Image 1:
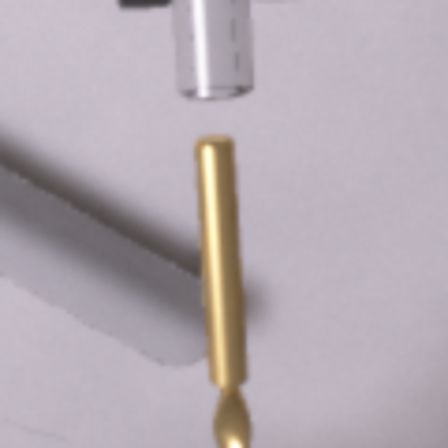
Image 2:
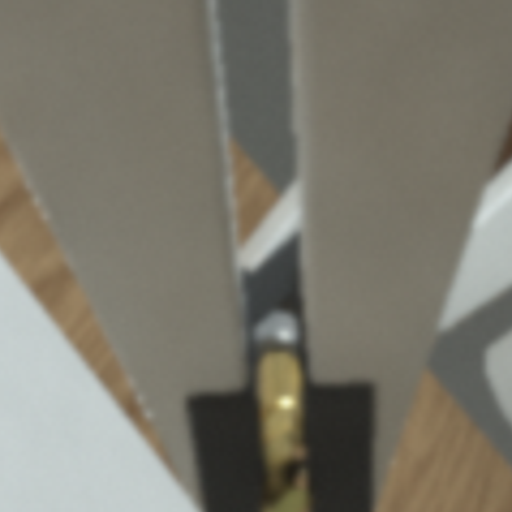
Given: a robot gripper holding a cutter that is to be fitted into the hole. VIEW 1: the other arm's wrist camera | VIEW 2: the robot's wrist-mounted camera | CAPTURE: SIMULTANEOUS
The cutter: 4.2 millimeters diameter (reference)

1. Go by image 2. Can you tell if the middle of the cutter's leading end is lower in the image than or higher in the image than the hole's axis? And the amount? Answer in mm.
higher, 0.7 mm

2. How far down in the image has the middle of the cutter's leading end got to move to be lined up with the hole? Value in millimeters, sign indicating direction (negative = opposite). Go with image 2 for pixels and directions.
0.7
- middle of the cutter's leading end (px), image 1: (214, 138)
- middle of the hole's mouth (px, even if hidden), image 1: (216, 92)
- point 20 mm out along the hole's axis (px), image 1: (227, 281)
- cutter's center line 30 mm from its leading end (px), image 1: (231, 416)
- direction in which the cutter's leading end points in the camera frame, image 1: [-0.06, -0.98, -0.17]
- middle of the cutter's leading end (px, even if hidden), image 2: (278, 369)
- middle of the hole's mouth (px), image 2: (277, 367)
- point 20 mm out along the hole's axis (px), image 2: (280, 403)
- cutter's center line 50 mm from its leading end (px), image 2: (286, 483)
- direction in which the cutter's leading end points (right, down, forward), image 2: [-0.02, -0.30, 0.95]
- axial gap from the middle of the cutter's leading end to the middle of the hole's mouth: 4.6 mm
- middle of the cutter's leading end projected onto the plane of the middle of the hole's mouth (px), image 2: (278, 362)
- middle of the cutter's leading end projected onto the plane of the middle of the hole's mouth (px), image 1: (211, 93)
